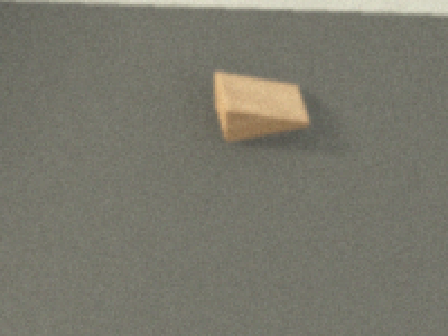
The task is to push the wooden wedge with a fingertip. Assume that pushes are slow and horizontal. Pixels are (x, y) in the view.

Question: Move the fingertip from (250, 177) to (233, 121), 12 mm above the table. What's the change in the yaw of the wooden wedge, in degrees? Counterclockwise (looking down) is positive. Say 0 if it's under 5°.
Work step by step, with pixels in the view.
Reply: In the view, it goes mostly up.
The center of mass is at (251, 106).
The push's line passes left of the center of mass.
Pushing up, left of the center of mass, turns it clockwise.
Answer: -23
